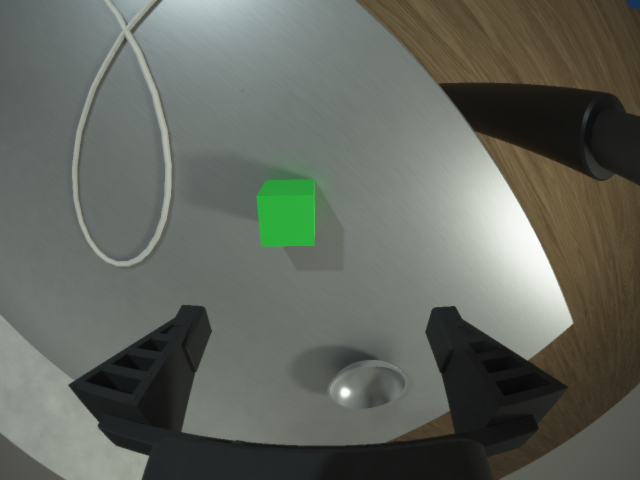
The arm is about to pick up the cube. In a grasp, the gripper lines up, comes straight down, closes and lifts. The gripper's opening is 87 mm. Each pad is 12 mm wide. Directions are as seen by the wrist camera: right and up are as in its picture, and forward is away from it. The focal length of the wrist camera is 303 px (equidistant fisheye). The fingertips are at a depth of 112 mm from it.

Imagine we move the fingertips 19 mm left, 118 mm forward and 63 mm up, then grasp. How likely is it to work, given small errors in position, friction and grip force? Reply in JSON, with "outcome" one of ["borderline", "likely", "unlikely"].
{"outcome": "likely"}

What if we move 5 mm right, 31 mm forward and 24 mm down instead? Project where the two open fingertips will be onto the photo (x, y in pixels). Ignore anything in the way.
(243, 349) and (413, 349)

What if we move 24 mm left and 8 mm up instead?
(157, 297) and (370, 304)

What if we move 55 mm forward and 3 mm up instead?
(242, 290) and (395, 291)

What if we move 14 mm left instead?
(179, 317) and (395, 322)
